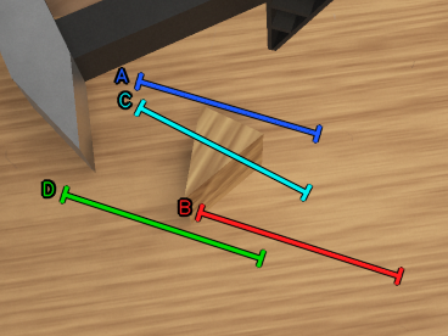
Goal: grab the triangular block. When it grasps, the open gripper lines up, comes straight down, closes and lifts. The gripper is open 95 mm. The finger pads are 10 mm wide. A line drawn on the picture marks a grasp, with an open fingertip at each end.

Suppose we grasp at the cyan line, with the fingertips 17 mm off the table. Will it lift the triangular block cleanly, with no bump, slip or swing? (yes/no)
yes
